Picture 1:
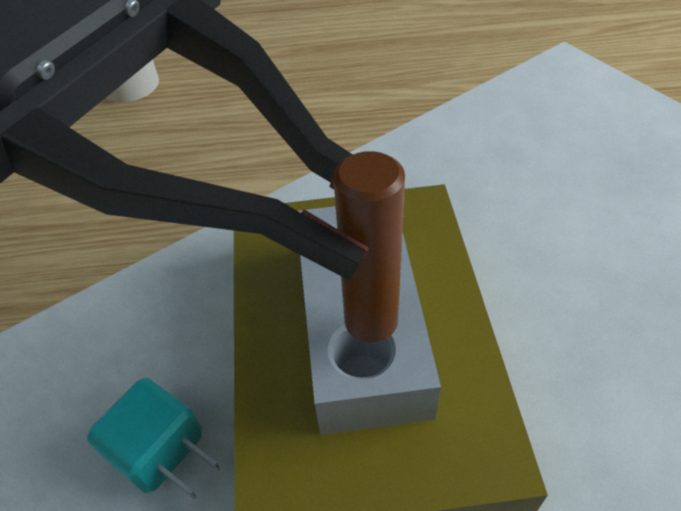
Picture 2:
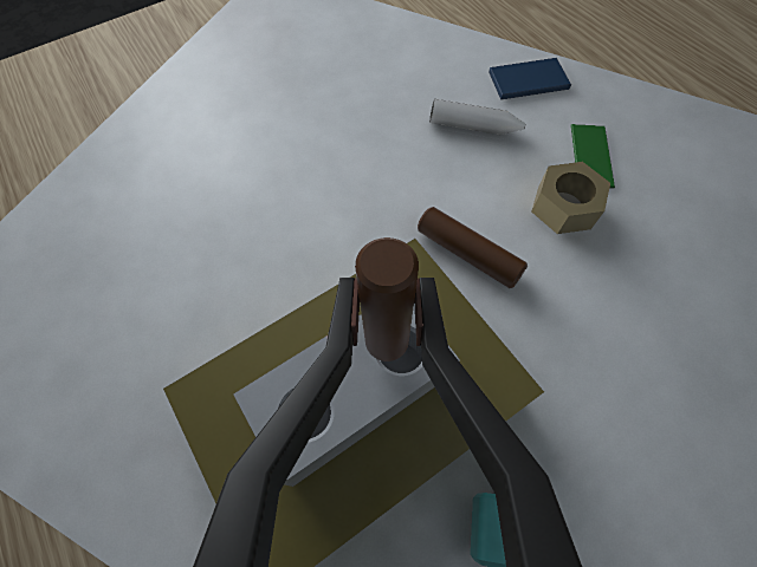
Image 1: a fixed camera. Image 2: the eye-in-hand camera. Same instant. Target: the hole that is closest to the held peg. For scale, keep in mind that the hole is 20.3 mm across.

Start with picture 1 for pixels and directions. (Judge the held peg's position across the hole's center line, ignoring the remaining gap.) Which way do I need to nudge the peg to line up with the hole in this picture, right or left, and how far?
Left, 3.5 mm
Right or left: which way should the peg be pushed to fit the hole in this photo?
It should be pushed to the left.
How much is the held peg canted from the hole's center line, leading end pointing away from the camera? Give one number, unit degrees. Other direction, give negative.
0.0
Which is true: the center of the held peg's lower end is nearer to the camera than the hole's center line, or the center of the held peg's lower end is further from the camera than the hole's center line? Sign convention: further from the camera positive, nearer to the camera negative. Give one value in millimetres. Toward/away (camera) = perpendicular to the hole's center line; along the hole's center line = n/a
5.2
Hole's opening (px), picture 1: x=361, y=348
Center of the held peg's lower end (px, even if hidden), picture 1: x=371, y=321
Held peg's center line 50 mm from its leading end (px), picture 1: x=369, y=221
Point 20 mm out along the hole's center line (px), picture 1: x=360, y=316
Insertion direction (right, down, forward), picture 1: [0.05, 0.64, 0.77]
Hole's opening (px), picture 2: x=401, y=349
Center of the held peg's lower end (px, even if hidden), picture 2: x=386, y=341
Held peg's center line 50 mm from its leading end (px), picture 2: x=386, y=290
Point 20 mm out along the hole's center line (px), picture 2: x=402, y=333
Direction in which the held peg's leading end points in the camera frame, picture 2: [0.02, 0.44, 0.90]
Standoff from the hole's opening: 8.6 mm
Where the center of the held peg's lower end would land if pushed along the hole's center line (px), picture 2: x=386, y=347
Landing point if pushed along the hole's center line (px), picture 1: x=371, y=335
